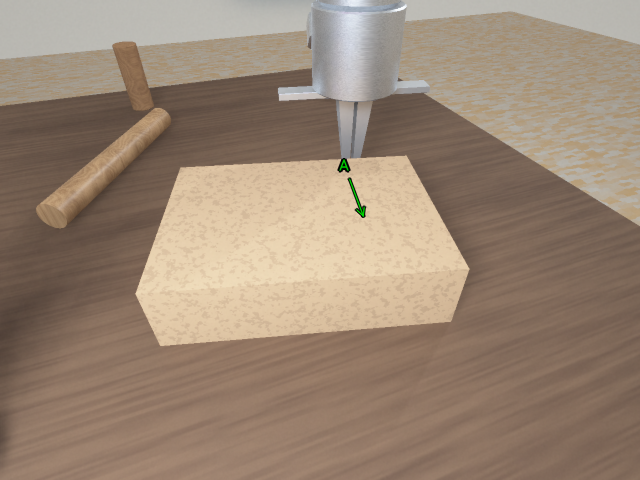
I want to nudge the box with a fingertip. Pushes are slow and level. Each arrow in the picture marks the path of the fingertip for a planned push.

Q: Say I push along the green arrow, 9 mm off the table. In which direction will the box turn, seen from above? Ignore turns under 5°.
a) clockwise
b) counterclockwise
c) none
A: a
